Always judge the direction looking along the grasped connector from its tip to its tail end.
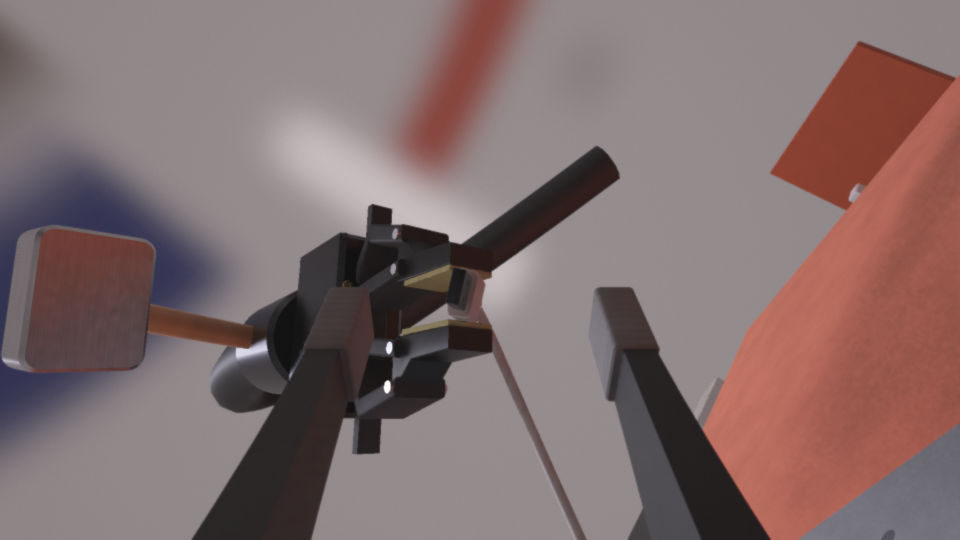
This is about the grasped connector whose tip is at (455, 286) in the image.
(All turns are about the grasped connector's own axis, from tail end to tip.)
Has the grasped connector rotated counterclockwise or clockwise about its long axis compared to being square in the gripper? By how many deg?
Clockwise, 12 degrees

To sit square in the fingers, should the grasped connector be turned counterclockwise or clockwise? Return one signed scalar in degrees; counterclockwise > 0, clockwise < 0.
12
